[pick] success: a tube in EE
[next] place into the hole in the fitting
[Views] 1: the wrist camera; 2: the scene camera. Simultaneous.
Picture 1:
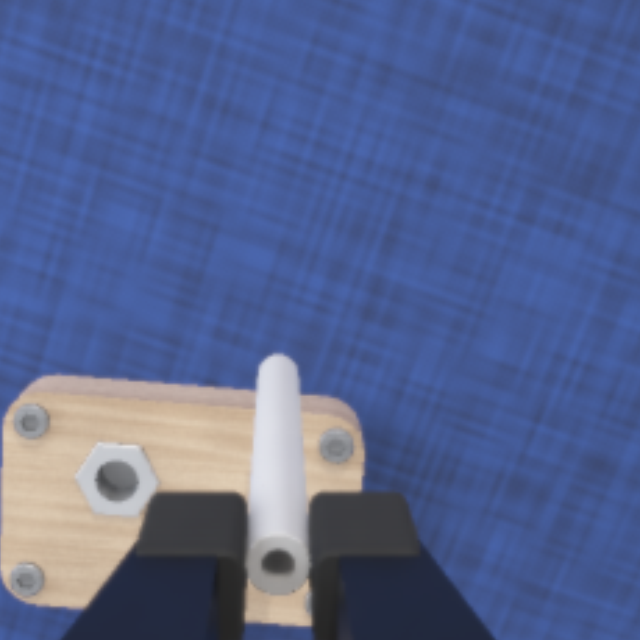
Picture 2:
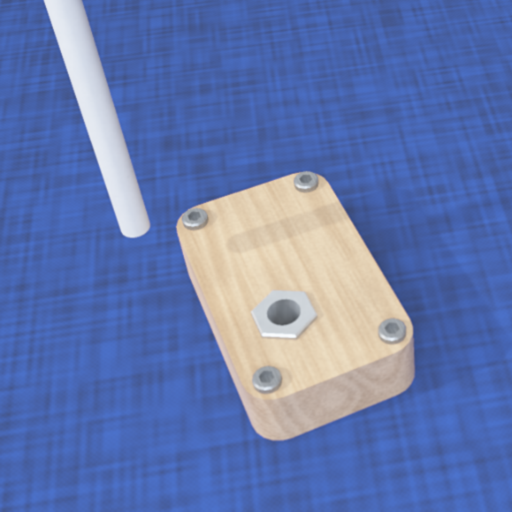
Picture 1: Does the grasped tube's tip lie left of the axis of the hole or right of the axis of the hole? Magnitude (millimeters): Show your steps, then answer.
Tip at [278, 374], hole at [116, 481]
Gap along the axis ≈ 14.9 mm
Pushed straight in, it lands at [279, 358]
Its miss has a component of 164.7 px right
Scale that way ≈ 5.36 px/mm
Offset = 164.7 / 5.36 = 30.7 mm
Final answer: right, 30.7 mm
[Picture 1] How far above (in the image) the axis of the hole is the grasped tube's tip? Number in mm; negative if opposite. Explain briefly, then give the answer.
Tip at [278, 374], hole at [116, 481]
Gap along the axis ≈ 14.9 mm
Pushed straight in, it lands at [279, 358]
Its miss has a component of 122.9 px up in the image
Scale that way ≈ 5.25 px/mm
Offset = 122.9 / 5.25 = 23.4 mm
Final answer: +23.4
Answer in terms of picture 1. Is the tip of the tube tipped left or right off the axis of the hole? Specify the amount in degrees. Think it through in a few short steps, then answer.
Tip at [278, 374]
50 mm back along its center line: [278, 443]
If it were straight, that would be at [272, 443]
The difference has a component of 5.4 px right
At about 7.19 px/mm, that's 5.4 / 7.19 = 0.8 mm
Its back end leans asin(0.8 / 50) = 1° that way, so its tip points left
Final answer: left, 1 deg
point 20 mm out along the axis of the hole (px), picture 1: [102, 511]
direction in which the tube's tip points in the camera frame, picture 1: [0.00, -0.30, 0.95]
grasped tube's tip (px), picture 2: [135, 227]
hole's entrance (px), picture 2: [283, 312]
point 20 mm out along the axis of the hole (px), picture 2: [273, 256]
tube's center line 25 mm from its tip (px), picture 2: [110, 149]
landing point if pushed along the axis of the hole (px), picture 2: [148, 267]
